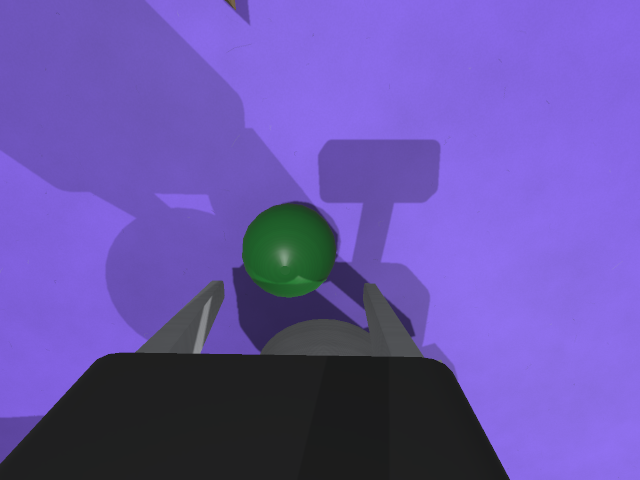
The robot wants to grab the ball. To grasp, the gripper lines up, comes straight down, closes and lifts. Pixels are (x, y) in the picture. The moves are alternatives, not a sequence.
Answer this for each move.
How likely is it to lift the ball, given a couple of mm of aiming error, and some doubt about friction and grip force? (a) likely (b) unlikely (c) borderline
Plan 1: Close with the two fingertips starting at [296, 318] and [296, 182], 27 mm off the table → a
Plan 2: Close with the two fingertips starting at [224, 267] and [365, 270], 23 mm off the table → a
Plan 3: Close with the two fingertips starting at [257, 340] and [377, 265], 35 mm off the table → b
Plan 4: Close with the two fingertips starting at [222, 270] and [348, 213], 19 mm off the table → a
